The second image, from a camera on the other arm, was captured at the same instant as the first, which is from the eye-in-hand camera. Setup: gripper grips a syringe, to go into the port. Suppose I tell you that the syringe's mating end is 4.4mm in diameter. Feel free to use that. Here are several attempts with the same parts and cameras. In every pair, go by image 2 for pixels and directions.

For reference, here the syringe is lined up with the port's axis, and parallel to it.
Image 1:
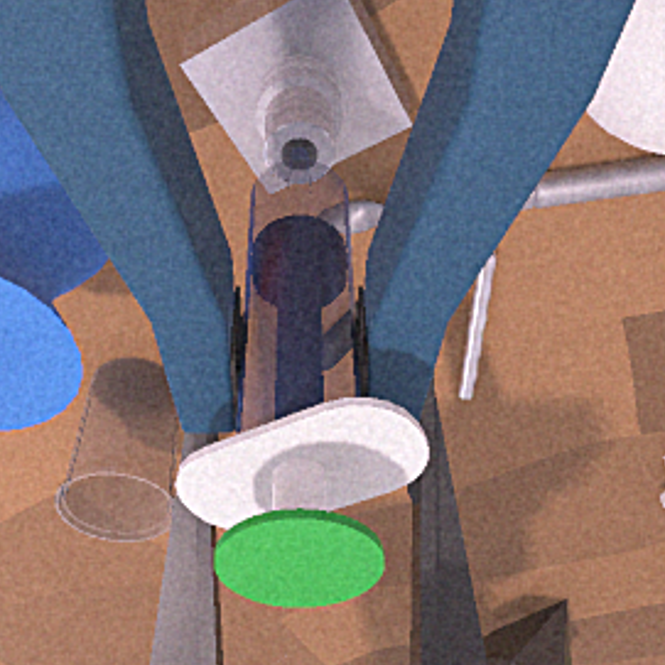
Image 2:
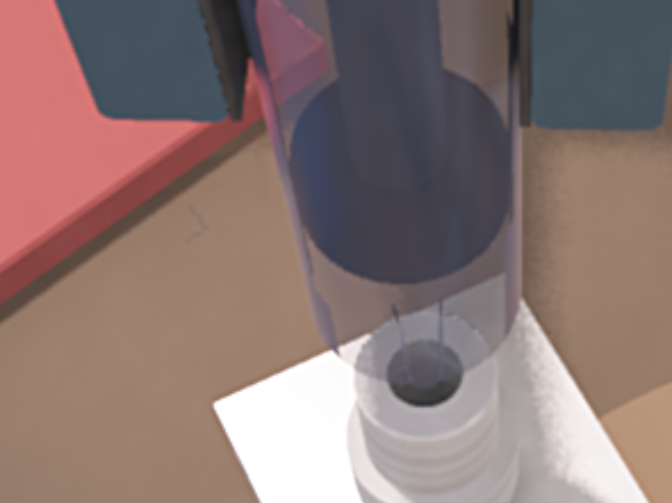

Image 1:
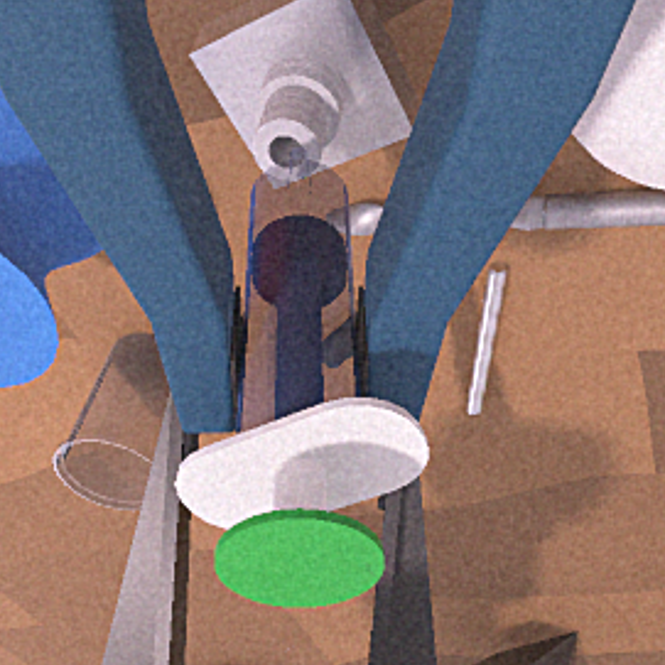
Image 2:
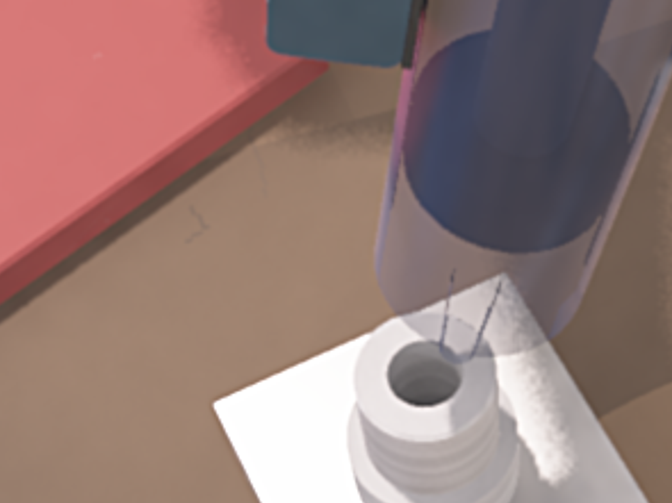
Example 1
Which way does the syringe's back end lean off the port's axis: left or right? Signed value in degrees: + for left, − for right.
-9
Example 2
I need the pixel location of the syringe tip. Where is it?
(457, 347)
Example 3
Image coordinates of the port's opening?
(424, 373)

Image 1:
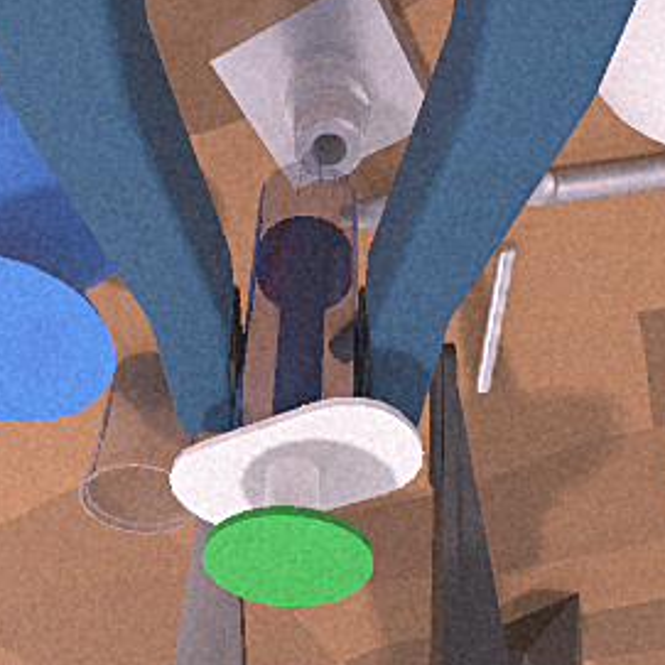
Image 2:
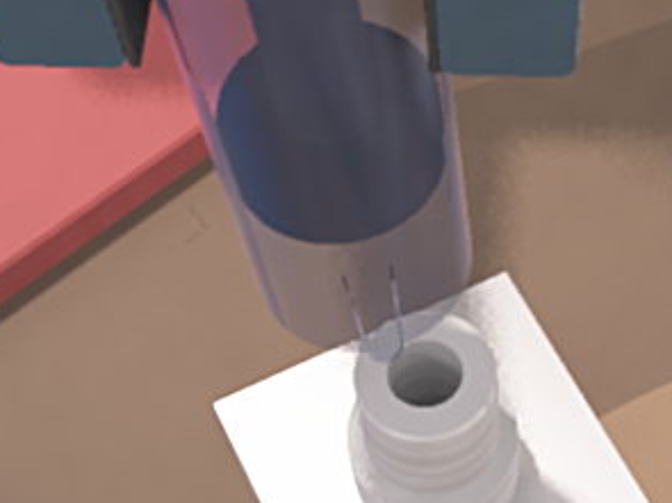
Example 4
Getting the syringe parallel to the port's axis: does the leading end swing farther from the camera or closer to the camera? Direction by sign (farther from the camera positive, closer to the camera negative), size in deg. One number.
+1
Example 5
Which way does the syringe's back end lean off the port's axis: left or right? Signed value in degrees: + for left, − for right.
+2
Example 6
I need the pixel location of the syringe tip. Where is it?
(384, 346)
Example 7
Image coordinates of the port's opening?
(424, 373)
